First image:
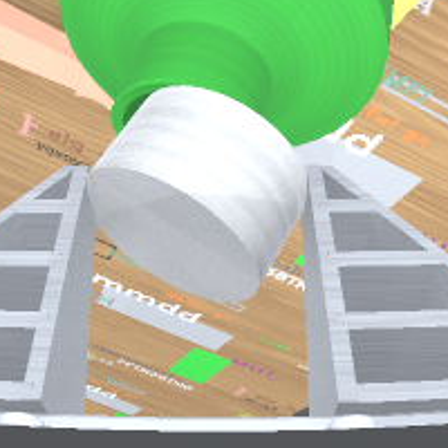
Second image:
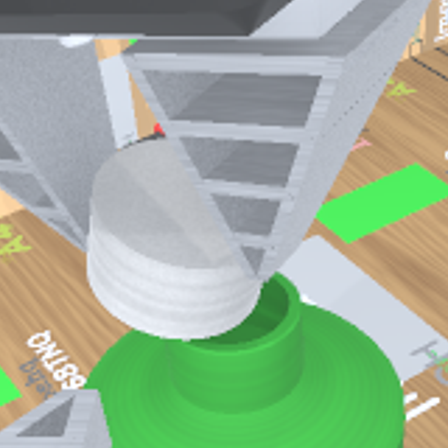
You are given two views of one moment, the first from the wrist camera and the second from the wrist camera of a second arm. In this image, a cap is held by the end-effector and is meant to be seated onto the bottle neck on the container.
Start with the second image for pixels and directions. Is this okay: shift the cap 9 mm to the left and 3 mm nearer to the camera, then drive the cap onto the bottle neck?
Not yet. That move goes the wrong way. Swing the cap's tail end 13 degrees to the left and 8 degrees further from the camera, pivoting on its leading end. Shift the cap 9 mm to the right and 3 mm nearer to the camera. Then push it straight on.
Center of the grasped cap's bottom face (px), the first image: (223, 157)
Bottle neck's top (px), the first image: (181, 135)
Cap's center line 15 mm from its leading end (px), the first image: (176, 227)
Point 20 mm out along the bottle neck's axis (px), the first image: (147, 229)
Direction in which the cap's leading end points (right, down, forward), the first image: [0.48, -0.73, 0.49]
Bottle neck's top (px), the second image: (231, 304)
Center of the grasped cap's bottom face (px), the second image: (174, 274)
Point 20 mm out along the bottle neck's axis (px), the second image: (222, 213)
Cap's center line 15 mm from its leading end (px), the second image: (185, 211)
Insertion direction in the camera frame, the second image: [0.02, 0.67, 0.74]
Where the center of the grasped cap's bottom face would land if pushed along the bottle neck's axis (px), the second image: (178, 300)
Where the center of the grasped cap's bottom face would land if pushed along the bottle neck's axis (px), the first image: (231, 129)

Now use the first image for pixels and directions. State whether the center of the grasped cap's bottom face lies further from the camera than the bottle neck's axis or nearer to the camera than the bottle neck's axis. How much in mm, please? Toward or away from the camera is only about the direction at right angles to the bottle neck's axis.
Nearer, 6 mm

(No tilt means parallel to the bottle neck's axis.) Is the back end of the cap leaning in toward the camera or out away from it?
away

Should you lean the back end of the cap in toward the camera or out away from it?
toward
